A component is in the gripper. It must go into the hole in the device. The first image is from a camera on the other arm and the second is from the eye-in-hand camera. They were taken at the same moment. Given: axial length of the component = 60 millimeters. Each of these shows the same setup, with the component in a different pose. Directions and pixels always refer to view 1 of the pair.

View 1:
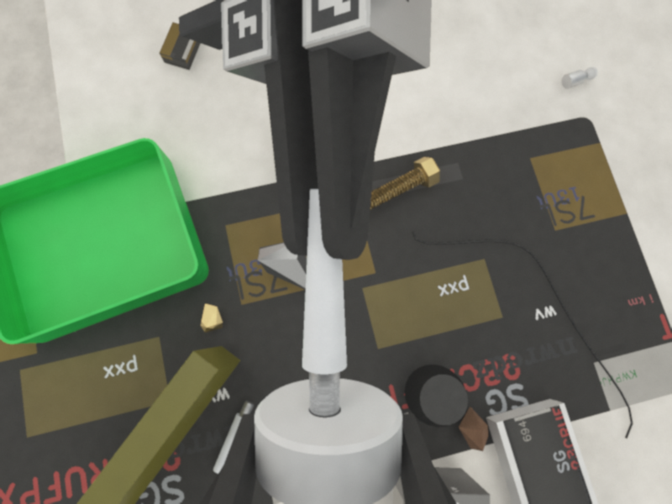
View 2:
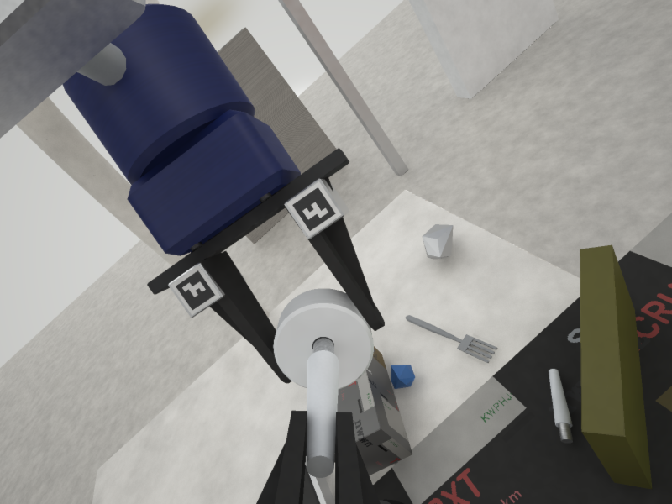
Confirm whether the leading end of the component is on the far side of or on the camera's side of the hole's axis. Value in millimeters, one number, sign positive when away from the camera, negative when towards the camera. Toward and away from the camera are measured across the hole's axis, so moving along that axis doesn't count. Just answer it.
0.1
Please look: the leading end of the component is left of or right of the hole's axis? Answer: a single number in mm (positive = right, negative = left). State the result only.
-0.1
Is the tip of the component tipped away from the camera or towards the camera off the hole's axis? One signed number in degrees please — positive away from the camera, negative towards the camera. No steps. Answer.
0.0
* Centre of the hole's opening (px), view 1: x=324, y=409
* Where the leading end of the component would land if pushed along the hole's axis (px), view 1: x=324, y=409
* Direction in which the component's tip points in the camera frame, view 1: [0.00, 0.99, 0.11]

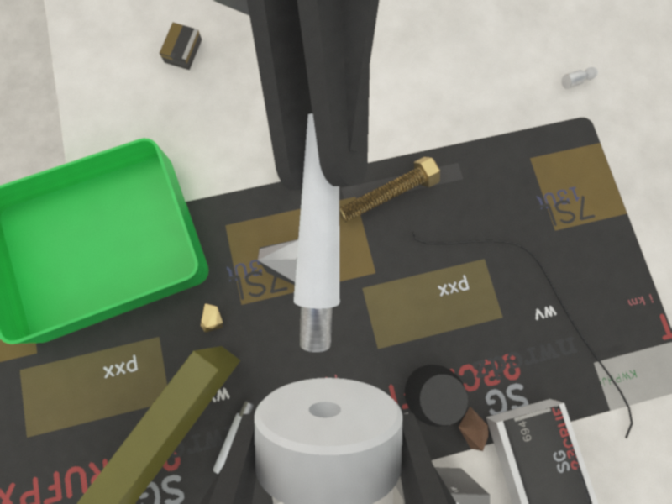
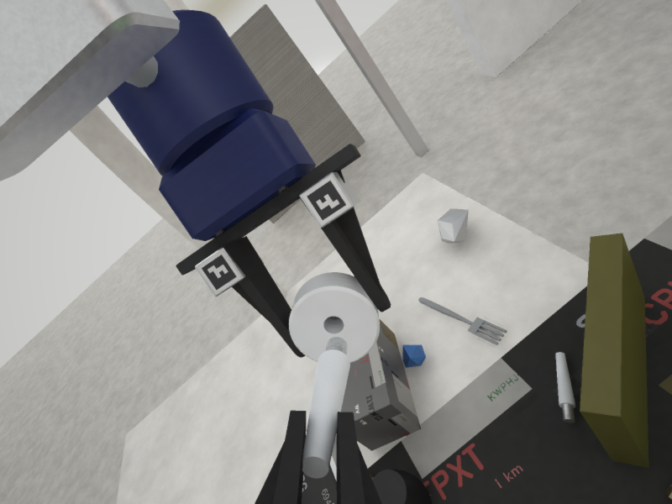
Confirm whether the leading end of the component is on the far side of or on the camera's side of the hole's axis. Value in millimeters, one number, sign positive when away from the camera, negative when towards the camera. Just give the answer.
0.0
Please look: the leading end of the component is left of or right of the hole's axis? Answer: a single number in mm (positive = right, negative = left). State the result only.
-2.7
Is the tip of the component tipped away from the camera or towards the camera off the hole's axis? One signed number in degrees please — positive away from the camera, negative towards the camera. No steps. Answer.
3.7
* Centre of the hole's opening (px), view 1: x=324, y=409
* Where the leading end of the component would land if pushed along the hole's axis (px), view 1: x=315, y=409
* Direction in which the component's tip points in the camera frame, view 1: [-0.04, 0.98, 0.18]

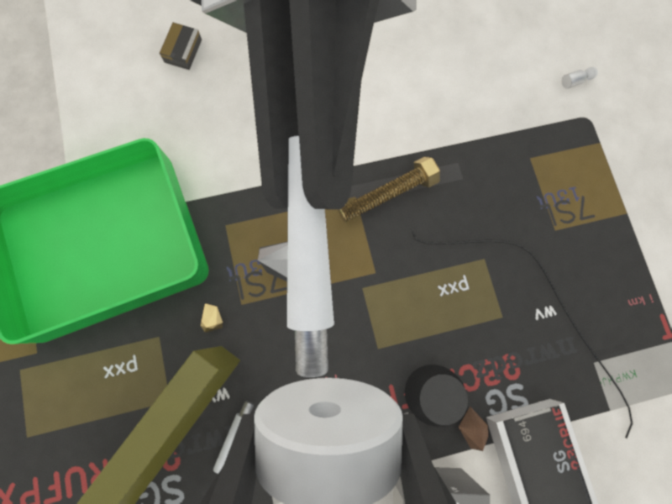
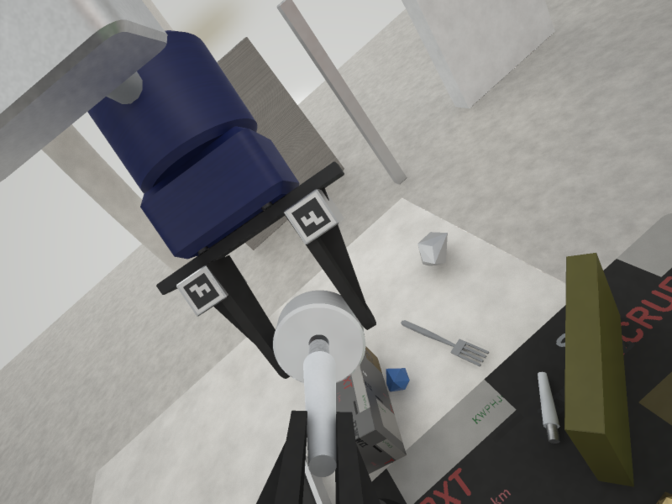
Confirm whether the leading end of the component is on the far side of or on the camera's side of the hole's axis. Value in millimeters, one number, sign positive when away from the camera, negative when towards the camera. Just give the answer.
-4.2
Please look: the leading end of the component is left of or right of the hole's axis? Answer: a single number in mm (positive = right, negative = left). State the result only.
-3.4
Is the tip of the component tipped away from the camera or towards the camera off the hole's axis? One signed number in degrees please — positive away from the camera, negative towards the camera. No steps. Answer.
-1.6
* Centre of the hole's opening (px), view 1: x=324, y=409
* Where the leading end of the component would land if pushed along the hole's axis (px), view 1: x=312, y=417
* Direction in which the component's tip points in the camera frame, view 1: [0.03, 1.00, 0.09]

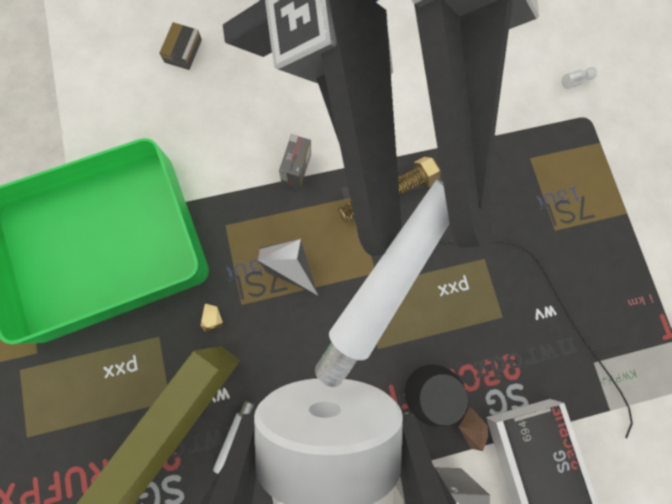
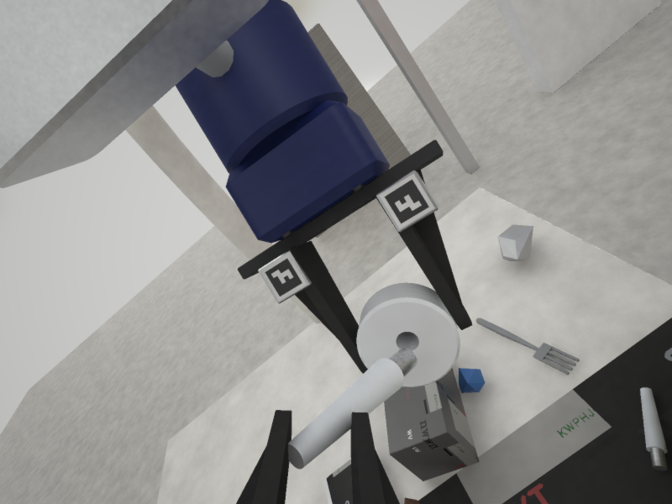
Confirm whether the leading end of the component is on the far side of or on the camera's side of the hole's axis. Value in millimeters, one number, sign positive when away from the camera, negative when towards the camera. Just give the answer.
1.2
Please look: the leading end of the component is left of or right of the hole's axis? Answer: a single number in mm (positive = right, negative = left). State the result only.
0.8
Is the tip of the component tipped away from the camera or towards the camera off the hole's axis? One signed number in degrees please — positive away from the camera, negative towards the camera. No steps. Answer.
18.1
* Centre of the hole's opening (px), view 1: x=324, y=409
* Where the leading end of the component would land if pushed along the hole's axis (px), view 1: x=327, y=407
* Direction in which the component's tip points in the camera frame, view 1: [-0.46, 0.81, 0.37]

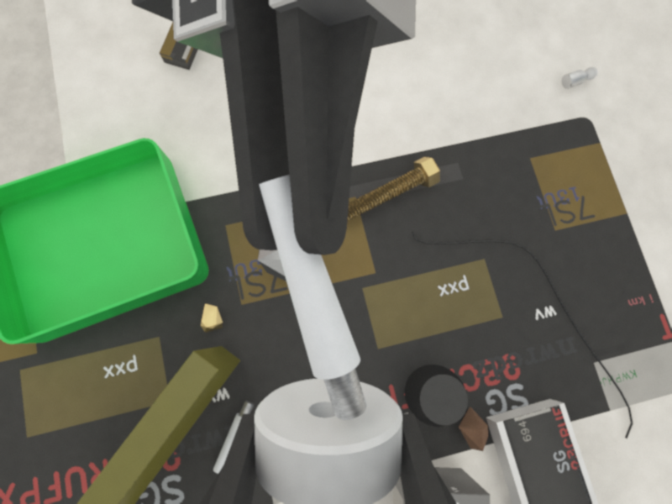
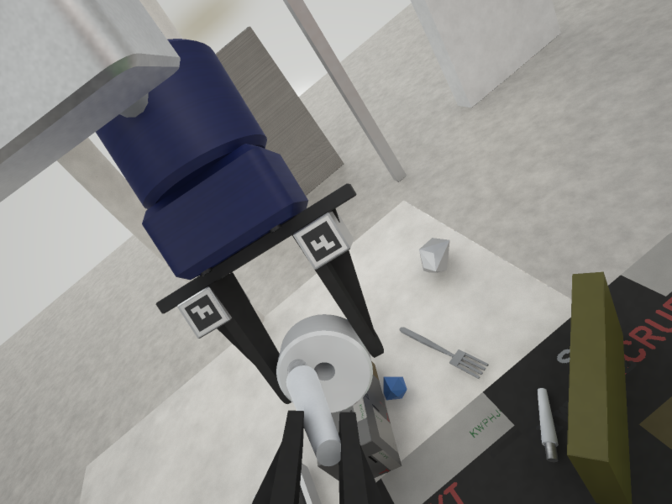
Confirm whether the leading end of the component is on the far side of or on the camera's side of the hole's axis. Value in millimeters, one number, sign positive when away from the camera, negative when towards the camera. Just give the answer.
-9.6
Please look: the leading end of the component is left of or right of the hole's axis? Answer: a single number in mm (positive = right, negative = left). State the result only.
7.0
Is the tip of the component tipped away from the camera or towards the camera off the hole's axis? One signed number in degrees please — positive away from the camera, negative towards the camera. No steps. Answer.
4.2
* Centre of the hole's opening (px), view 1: x=324, y=409
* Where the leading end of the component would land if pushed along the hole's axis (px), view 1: x=351, y=428
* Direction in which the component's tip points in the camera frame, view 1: [0.30, 0.94, 0.17]

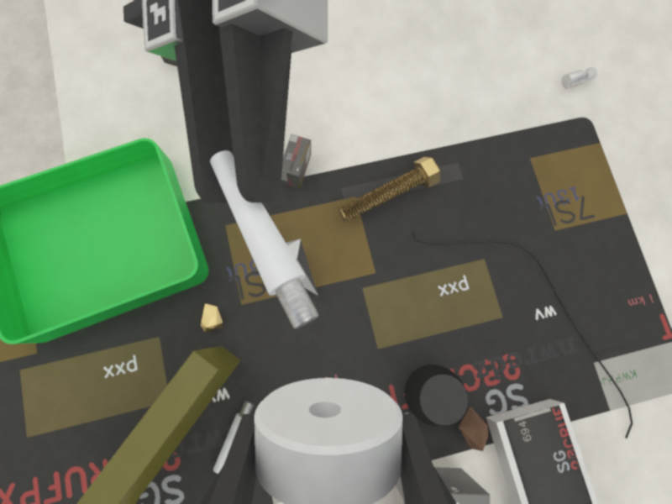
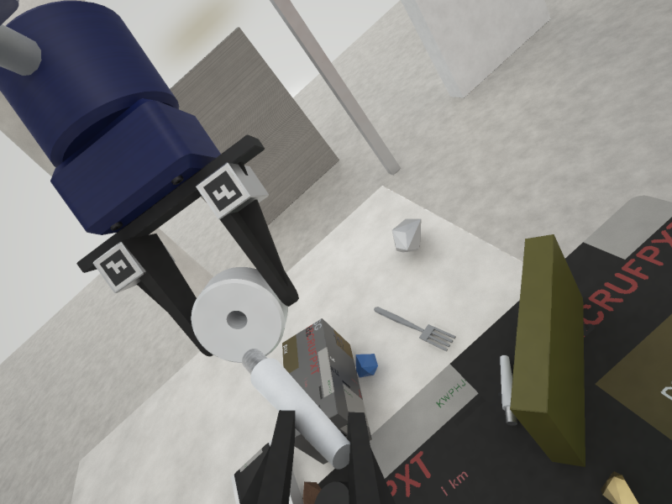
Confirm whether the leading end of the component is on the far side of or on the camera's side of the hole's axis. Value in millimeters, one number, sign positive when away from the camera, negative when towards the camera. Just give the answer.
10.0
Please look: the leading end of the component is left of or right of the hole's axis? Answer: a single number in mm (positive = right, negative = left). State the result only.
-5.1
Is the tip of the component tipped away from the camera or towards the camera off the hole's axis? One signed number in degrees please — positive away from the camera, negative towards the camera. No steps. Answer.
-21.6
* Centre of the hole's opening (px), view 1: x=324, y=409
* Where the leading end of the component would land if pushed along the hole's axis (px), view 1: x=307, y=393
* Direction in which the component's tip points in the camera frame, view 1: [0.48, 0.85, -0.22]
